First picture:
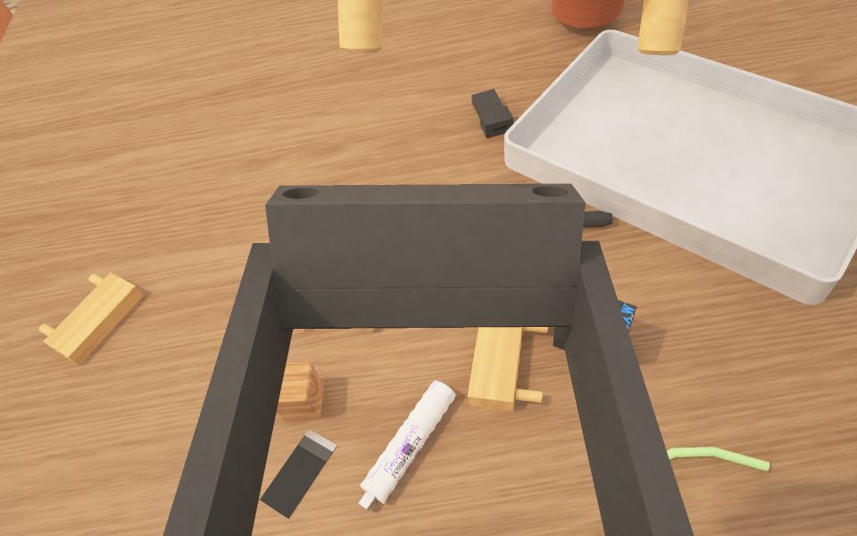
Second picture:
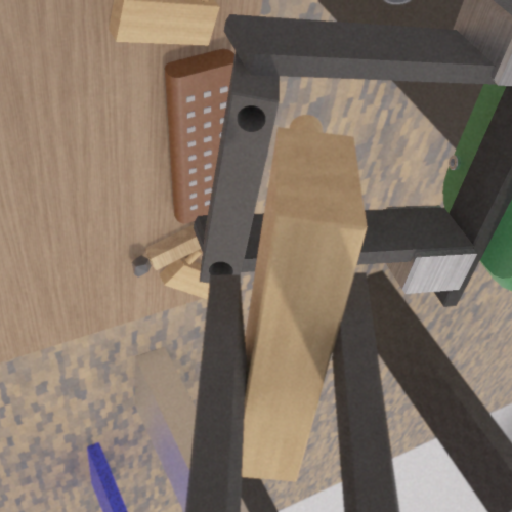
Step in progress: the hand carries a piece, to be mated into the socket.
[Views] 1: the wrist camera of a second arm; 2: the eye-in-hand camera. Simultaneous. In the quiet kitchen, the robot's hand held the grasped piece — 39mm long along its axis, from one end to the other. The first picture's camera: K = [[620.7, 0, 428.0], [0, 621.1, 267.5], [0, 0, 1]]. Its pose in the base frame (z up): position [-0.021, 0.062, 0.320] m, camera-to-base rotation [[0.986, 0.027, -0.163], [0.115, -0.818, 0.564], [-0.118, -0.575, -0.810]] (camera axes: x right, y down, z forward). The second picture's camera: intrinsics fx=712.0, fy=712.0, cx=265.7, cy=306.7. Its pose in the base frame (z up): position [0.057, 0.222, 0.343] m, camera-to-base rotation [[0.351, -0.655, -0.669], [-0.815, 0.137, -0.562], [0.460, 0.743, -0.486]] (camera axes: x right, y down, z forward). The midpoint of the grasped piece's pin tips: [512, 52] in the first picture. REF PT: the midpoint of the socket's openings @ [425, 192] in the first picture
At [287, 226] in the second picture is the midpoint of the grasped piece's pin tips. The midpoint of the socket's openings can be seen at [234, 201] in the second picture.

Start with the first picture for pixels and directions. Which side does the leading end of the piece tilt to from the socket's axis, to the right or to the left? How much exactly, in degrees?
Left, 1 deg

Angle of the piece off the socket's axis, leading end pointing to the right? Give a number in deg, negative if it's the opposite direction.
-1

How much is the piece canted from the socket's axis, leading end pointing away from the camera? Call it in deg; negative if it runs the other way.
-1

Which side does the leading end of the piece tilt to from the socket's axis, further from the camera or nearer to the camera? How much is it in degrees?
Nearer, 1 deg

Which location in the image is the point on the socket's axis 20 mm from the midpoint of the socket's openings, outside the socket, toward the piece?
[424, 69]

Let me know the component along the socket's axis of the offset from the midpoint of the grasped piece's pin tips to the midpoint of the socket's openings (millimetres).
23.3 mm

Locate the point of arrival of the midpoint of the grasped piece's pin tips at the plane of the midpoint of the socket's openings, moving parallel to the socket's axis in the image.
[504, 209]

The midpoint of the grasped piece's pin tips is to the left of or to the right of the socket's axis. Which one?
Right

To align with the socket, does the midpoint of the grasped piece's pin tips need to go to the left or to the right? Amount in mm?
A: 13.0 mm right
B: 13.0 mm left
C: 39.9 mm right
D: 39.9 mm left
B

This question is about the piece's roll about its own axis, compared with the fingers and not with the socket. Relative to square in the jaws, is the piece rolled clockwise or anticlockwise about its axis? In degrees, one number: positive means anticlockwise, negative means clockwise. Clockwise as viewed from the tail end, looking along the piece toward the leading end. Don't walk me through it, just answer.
-9

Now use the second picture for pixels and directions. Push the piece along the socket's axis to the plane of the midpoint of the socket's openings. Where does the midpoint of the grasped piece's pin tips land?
[286, 162]

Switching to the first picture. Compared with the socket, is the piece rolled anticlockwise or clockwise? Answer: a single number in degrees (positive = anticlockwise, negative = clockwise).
4

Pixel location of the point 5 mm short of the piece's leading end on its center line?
[514, 14]

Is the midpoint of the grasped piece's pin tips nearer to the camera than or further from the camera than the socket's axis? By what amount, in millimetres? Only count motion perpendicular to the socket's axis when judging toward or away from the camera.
Nearer, 8.6 mm

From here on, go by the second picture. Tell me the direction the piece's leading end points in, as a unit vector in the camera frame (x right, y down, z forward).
[0.02, -0.67, 0.74]

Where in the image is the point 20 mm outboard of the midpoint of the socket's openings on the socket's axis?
[230, 256]

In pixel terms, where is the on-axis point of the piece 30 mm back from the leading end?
[287, 333]
